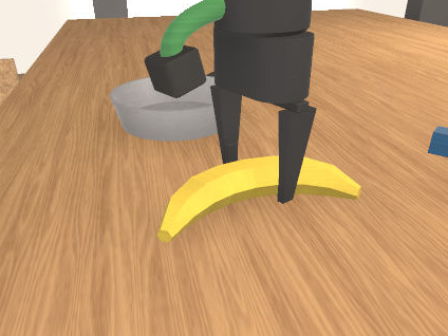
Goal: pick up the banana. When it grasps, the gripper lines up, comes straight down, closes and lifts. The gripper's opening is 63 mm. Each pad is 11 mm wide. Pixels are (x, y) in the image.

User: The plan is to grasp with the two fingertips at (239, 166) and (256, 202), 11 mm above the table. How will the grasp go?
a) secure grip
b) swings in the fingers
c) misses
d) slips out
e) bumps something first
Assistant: a
